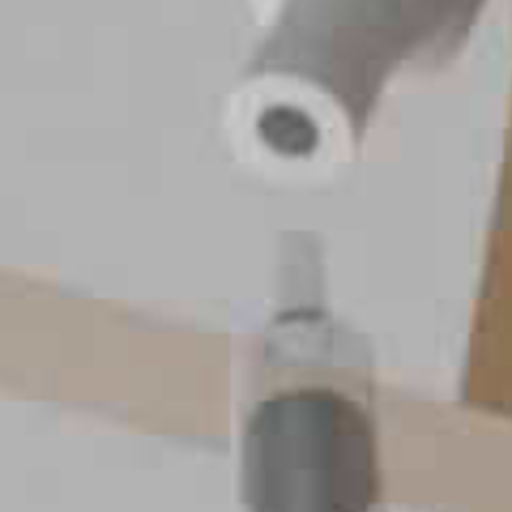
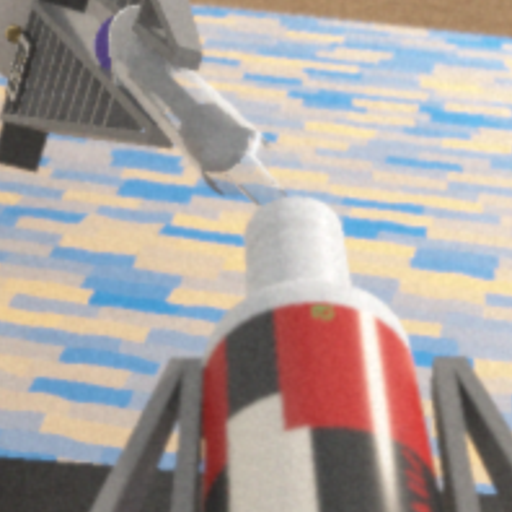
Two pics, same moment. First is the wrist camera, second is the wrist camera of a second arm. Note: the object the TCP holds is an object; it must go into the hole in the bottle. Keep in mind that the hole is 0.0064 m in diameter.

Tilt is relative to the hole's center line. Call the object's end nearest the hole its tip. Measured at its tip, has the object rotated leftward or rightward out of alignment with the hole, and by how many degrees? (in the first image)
Leftward, 14.5°

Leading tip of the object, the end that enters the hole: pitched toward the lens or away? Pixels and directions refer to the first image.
Away

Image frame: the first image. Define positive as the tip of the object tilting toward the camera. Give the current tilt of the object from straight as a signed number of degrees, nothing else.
-15.7
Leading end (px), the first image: (295, 249)
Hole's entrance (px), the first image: (288, 131)
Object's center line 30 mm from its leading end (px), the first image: (307, 449)
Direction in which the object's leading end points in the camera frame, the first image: [0.03, -0.60, 0.80]
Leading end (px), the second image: (273, 201)
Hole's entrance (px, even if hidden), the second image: (292, 236)
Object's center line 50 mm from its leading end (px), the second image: (185, 108)
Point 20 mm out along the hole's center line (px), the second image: (283, 153)
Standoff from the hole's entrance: 15.7 mm
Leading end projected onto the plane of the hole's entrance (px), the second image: (280, 269)
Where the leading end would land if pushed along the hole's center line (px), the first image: (345, 145)

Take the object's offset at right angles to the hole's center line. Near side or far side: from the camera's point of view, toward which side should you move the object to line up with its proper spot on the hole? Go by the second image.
Near side
